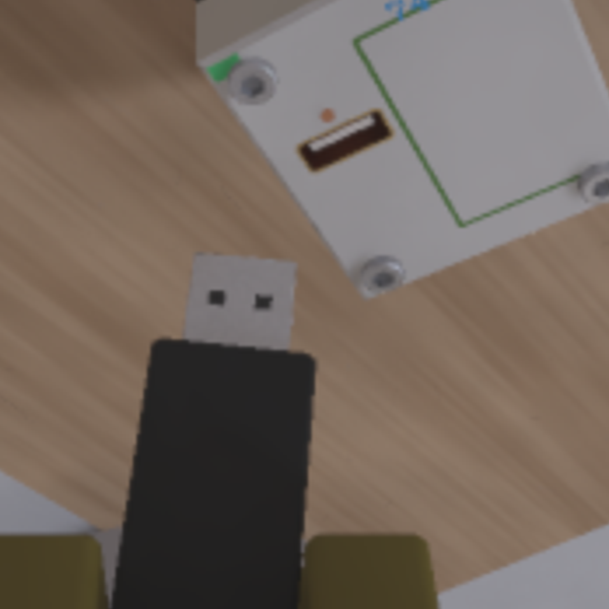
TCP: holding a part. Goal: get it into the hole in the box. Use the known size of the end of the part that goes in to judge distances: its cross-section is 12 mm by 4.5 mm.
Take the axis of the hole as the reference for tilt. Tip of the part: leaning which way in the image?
Right
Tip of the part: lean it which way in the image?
Left
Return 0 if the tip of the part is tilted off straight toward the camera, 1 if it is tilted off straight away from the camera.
0
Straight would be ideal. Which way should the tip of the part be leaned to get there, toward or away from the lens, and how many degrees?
Away from the lens, 19°
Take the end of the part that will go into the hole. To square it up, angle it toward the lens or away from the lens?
Away from the lens
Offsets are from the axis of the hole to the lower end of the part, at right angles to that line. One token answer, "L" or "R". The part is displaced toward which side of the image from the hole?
L
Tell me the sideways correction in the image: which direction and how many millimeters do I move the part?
Right, 14.5 mm
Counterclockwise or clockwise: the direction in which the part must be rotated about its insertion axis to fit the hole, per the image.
counterclockwise
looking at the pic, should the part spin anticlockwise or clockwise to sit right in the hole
anticlockwise
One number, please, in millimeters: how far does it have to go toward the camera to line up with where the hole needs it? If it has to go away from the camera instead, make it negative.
-6.9 mm
